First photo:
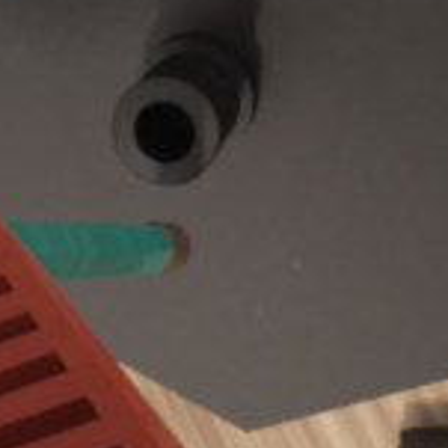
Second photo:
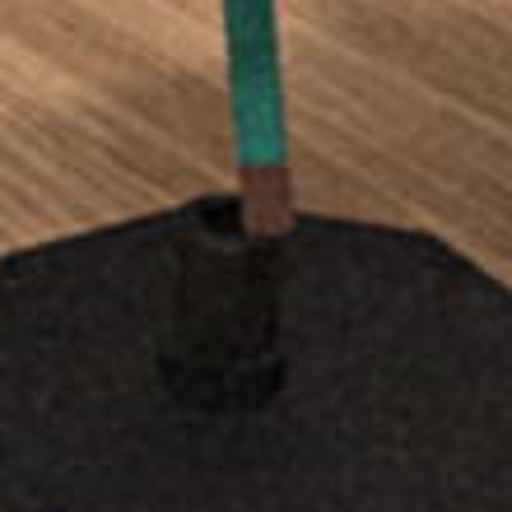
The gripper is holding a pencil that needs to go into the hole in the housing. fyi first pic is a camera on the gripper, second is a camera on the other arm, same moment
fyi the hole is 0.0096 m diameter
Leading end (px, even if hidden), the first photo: (169, 247)
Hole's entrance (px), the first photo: (164, 132)
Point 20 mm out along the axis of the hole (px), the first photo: (135, 166)
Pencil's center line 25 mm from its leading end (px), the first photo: (117, 248)
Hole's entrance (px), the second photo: (230, 218)
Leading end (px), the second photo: (269, 232)
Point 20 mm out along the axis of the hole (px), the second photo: (236, 94)
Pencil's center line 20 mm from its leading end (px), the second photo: (256, 87)
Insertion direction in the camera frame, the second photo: [-0.11, 0.76, 0.64]
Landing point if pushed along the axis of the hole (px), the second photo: (266, 273)
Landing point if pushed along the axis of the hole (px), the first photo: (178, 233)
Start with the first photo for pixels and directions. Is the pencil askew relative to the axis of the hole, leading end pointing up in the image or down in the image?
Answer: Down
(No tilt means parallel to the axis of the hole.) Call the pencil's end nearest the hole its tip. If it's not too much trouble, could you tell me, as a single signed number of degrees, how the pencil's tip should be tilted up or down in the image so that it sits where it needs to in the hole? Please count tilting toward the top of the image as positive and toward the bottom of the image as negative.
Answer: +17°
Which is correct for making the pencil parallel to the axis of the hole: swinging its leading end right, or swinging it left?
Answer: Left
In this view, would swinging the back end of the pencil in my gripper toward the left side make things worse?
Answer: Yes
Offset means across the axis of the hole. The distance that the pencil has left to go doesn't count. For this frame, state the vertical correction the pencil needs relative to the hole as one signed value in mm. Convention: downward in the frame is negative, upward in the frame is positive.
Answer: +15.1 mm
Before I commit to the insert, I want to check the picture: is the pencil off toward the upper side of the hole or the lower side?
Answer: It's off toward the lower side in the picture.
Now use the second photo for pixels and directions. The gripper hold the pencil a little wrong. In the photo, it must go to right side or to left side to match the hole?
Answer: Left side
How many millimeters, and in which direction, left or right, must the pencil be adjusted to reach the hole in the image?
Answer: 5.8 mm, left
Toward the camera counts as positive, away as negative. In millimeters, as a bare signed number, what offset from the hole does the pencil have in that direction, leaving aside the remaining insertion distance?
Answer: 14.2
